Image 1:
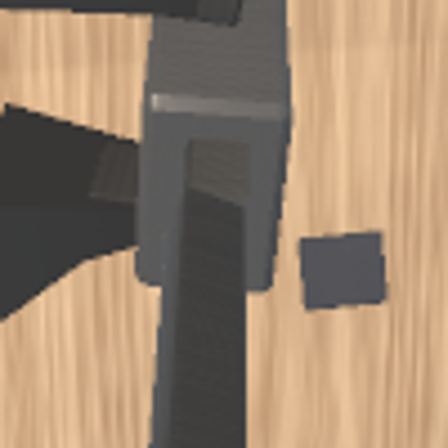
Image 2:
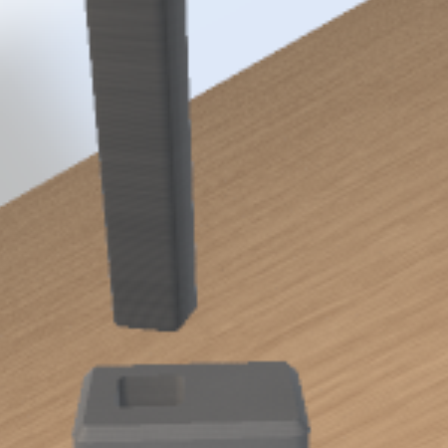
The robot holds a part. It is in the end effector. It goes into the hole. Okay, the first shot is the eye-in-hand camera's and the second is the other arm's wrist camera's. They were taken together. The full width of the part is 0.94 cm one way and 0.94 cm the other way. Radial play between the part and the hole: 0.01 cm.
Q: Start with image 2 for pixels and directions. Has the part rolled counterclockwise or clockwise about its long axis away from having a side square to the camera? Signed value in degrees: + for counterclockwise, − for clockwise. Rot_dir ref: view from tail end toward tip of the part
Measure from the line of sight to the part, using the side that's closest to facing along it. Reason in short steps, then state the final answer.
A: Across its tip, its midline runs from (127, 314) to (185, 320)
Square to the camera, that would run from (125, 318) to (187, 316)
So it's rolled about 20° clockwise
Answer: -20
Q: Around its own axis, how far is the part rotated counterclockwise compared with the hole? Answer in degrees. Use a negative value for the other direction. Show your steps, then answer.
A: Across its tip, its midline runs from (127, 314) to (185, 320)
Matched to the hole, that would run from (125, 318) to (187, 316)
So it's rolled about 17° clockwise
Answer: -17
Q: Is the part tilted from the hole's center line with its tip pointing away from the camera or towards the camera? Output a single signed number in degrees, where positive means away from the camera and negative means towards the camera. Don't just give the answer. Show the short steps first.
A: Tip at (156, 317)
30 mm back along its center line: (141, 77)
If it were straight, that would be at (141, 77)
The difference has a component of 0.0 px away from the camera
At about 1.56 px/mm, that's 0.0 / 1.56 = 0.0 mm
Its tail end leans asin(0.0 / 30) = 0° that way
Answer: 0
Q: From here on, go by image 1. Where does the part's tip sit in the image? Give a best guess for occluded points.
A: (204, 222)
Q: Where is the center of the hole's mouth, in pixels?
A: (218, 169)
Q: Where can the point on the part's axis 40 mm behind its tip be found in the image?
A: (198, 400)
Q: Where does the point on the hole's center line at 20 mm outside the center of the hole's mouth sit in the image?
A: (216, 244)
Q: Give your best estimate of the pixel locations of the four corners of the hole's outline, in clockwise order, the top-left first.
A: (187, 137), (253, 142), (247, 201), (183, 196)
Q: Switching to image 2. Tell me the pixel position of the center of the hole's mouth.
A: (149, 390)
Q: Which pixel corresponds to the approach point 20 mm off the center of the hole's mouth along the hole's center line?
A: (140, 254)
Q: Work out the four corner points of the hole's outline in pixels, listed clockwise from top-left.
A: (118, 376), (183, 374), (182, 405), (113, 407)
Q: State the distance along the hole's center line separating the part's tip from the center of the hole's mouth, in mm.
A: 11.8 mm
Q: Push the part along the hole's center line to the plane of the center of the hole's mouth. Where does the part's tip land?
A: (161, 395)
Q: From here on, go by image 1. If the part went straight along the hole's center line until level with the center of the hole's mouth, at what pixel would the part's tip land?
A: (206, 179)
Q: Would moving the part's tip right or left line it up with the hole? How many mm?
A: right, 1.7 mm
